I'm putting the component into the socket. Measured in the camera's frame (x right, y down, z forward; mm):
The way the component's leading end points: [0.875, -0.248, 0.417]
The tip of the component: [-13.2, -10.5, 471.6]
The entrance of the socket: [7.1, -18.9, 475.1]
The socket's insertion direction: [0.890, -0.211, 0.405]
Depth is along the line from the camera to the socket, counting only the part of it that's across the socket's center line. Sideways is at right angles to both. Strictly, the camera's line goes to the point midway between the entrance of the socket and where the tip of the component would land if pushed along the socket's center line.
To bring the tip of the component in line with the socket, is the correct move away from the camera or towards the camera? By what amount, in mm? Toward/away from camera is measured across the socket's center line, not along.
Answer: towards, 5.4 mm

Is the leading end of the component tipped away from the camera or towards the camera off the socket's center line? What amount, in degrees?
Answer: away, 1°

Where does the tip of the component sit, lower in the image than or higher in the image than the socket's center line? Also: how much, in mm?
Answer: lower, 3.7 mm

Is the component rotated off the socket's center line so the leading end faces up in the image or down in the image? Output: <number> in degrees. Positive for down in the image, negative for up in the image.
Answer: -2
